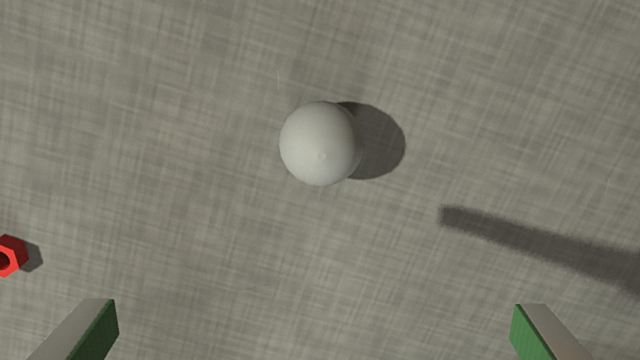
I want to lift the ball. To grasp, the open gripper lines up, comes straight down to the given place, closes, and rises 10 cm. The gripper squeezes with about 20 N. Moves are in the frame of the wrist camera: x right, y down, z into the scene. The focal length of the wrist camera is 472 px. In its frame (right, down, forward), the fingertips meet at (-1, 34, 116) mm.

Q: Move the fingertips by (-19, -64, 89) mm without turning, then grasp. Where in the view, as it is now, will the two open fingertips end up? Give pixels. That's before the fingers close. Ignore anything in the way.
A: (161, 110) and (384, 113)

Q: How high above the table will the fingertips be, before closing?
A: 33 mm

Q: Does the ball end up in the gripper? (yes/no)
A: no

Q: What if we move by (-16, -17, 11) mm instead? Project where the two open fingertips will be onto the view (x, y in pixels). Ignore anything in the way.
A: (75, 241) and (434, 245)

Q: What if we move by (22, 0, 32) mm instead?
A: (232, 286) and (539, 290)

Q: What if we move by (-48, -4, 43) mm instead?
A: (31, 267) and (318, 270)

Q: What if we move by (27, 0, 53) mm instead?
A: (255, 273) and (525, 277)
